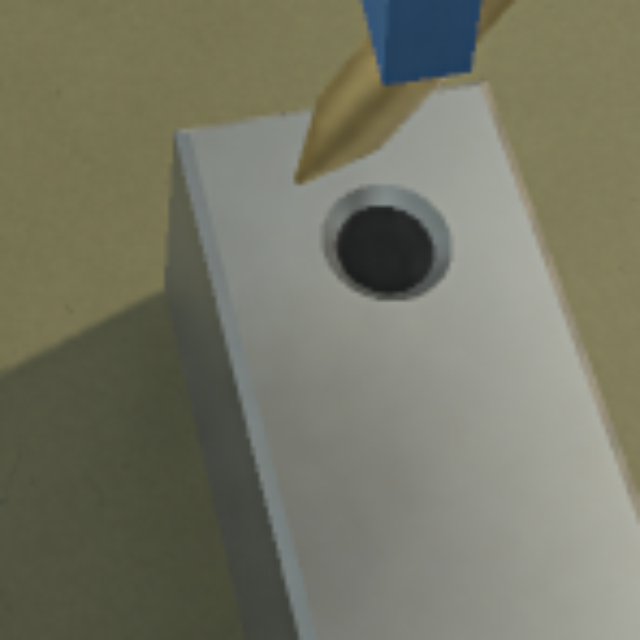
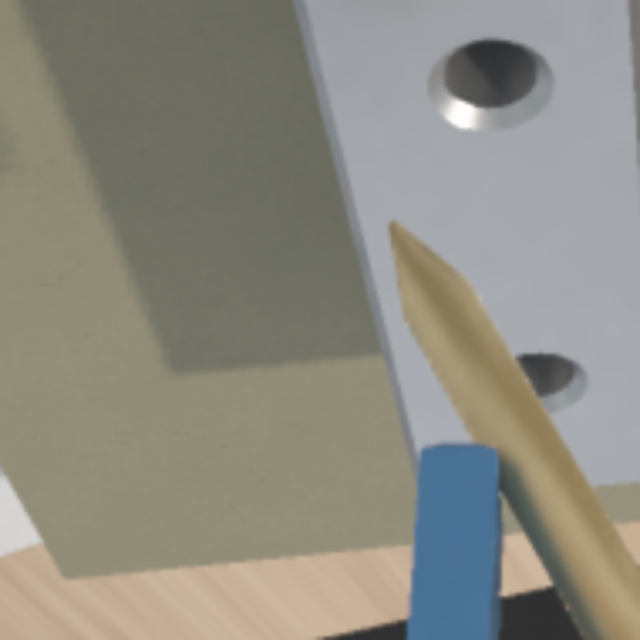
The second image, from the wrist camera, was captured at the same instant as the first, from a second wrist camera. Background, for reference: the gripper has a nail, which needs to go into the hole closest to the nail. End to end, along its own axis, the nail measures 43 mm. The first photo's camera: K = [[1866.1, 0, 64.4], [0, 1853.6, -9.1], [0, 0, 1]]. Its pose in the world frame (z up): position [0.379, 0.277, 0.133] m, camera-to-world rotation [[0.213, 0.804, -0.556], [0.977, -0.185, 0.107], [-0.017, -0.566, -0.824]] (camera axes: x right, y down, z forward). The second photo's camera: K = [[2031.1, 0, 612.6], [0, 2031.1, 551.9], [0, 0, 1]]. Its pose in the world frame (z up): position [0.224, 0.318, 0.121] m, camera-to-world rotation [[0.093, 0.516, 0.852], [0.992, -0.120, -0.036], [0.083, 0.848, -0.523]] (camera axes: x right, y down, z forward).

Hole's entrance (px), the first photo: (386, 241)
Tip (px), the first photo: (298, 180)
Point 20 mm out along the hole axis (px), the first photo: (429, 88)
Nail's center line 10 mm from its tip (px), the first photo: (373, 93)
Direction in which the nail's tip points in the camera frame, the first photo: [-0.34, 0.58, 0.74]
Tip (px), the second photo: (393, 224)
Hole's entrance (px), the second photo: (491, 86)
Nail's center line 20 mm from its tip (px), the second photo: (518, 441)
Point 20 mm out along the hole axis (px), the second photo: (507, 311)
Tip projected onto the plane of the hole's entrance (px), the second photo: (388, 98)
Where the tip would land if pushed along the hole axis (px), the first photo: (284, 262)
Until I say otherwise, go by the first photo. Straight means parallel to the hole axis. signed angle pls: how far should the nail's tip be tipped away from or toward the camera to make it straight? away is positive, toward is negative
+10°
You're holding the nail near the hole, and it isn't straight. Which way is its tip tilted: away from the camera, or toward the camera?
toward
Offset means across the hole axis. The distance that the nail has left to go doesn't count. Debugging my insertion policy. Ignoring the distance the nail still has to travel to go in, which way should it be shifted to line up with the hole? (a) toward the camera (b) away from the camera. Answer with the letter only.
b
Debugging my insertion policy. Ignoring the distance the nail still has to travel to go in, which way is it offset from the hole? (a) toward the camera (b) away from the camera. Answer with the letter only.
a
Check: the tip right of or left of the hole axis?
Left
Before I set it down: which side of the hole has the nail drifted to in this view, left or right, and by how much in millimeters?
Left, 6.4 millimeters
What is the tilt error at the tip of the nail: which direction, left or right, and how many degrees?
Left, 19°
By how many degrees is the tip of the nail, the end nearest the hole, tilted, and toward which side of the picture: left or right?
19° to the left
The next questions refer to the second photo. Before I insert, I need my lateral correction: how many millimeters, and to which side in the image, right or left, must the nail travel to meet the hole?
7.2 mm, right
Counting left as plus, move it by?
-7.2 mm
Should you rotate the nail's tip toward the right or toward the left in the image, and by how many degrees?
Toward the right, 21°
